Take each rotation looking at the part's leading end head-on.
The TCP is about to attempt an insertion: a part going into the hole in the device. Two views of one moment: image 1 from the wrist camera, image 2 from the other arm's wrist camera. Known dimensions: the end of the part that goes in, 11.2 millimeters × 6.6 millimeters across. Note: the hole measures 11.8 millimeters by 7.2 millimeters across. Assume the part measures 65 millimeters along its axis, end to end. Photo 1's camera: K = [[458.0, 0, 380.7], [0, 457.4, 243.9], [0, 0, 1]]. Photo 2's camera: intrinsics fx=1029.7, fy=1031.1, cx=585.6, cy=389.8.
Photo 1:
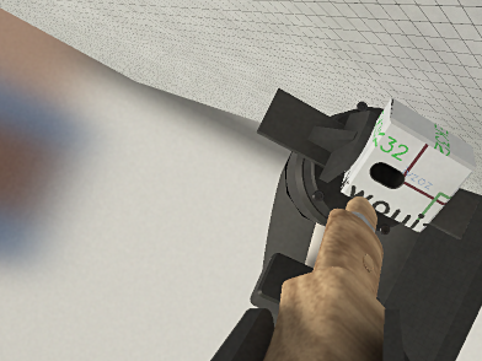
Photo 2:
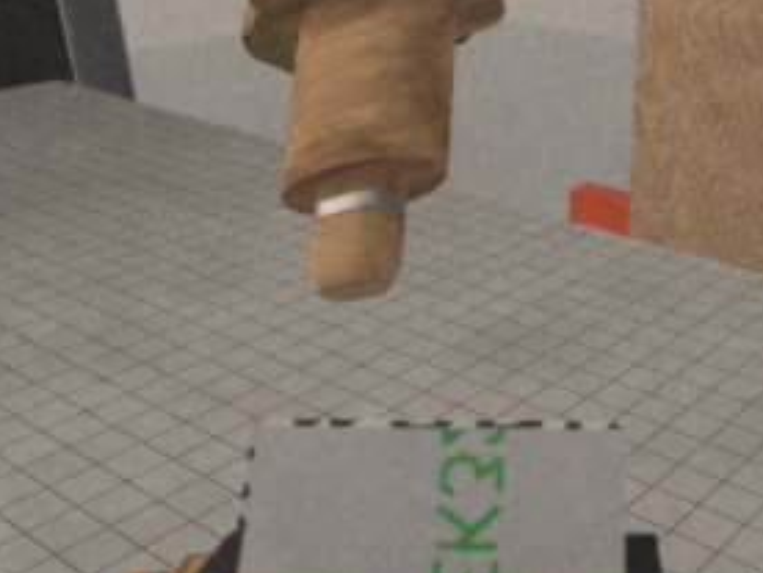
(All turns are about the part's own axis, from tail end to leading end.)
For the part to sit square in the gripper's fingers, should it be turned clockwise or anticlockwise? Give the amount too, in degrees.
anticlockwise, 29.4°
